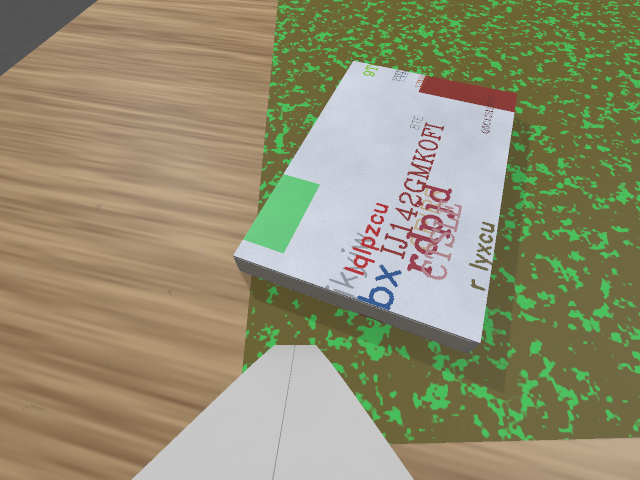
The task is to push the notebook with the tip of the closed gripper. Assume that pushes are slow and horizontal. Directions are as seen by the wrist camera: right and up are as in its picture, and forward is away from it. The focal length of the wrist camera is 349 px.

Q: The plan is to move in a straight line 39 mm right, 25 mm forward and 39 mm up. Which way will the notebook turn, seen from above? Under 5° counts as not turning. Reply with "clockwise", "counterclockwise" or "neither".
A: counterclockwise
